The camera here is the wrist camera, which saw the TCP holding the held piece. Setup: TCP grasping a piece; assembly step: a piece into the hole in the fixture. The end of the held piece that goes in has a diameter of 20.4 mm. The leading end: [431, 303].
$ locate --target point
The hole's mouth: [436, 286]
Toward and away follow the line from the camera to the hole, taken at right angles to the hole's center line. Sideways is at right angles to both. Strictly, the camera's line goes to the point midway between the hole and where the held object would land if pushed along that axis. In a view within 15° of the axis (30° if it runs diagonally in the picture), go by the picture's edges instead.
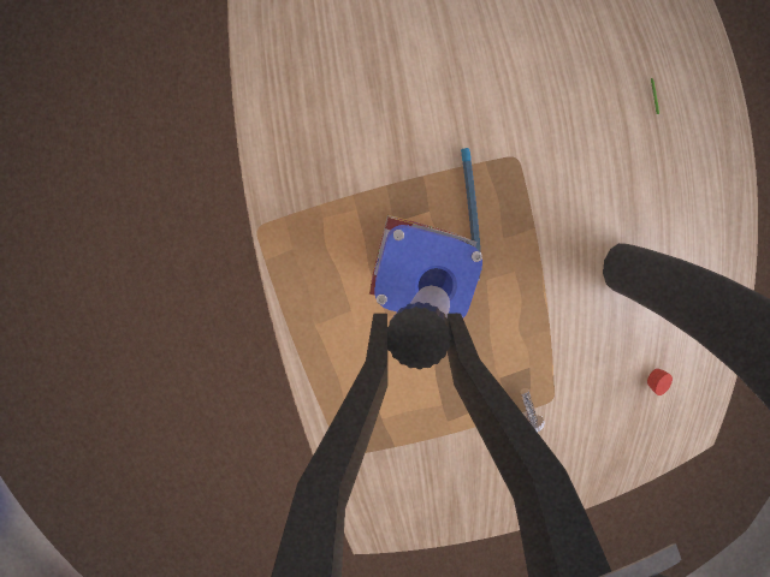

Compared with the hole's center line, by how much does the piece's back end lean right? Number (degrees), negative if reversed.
-9.6
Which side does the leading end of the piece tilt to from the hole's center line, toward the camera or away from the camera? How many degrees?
Away, 9.1°
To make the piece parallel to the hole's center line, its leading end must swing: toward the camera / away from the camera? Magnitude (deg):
Toward, 9.1°
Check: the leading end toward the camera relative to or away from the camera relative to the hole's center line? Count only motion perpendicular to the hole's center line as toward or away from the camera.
Away
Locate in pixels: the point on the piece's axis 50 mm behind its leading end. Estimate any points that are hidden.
[421, 330]
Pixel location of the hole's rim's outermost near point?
[428, 271]
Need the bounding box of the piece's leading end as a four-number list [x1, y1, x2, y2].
[415, 287, 448, 319]
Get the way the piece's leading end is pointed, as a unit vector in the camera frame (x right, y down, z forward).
[0.22, -0.18, 0.96]
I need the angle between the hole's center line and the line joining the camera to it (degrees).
16.0°
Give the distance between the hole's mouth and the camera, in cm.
19.8 cm
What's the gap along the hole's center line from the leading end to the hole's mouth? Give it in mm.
Hard to tell from this far: roughly 0 to 19 mm. A closer look would help.
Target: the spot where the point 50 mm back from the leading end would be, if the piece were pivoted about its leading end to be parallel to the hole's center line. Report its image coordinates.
[447, 336]
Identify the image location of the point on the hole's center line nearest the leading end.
[439, 291]
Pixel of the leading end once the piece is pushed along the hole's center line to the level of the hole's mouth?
[429, 298]
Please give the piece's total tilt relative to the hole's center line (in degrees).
13.2°
